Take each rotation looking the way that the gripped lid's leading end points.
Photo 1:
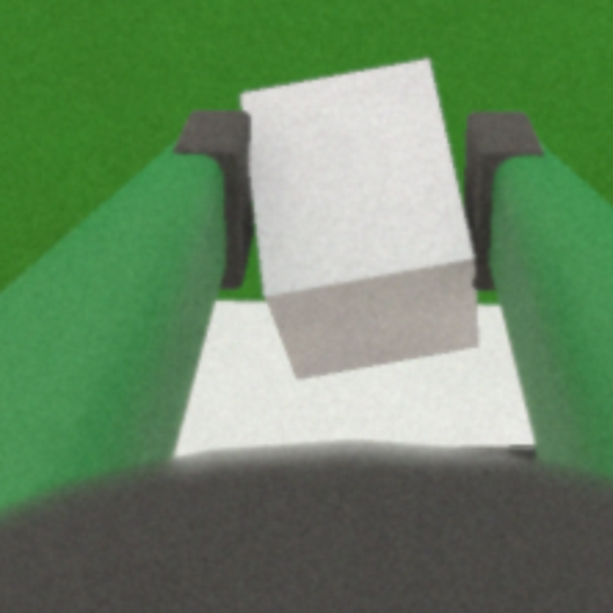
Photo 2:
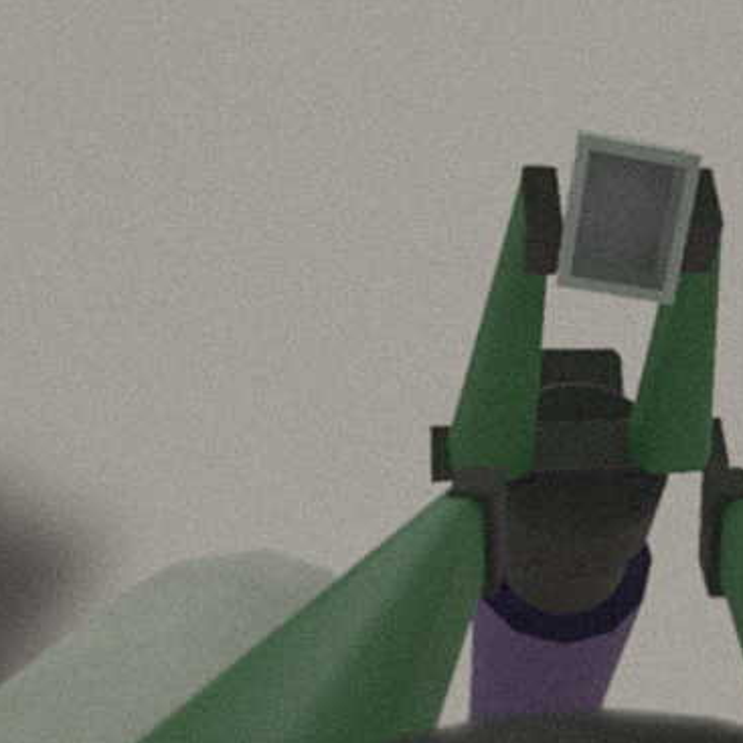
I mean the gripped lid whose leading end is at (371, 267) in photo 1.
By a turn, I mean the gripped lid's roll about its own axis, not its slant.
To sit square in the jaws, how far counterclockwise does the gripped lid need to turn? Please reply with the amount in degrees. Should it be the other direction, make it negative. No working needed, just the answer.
-9
